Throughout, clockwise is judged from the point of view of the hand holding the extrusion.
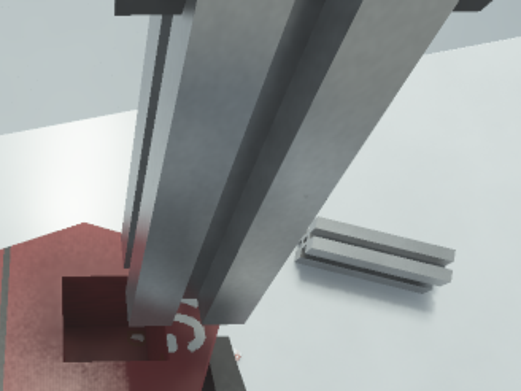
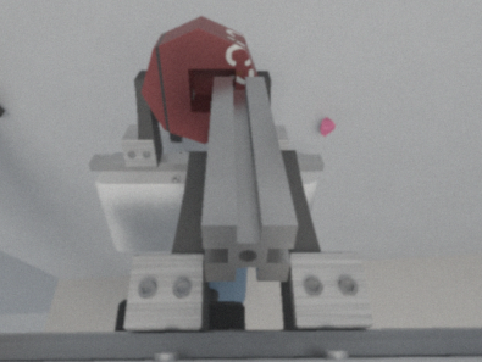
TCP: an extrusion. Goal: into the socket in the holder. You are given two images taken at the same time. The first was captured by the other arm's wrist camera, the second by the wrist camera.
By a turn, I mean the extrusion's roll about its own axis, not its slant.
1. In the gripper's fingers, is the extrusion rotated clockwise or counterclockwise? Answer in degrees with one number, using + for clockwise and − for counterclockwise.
1

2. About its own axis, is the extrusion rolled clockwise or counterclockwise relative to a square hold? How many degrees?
clockwise, 1°
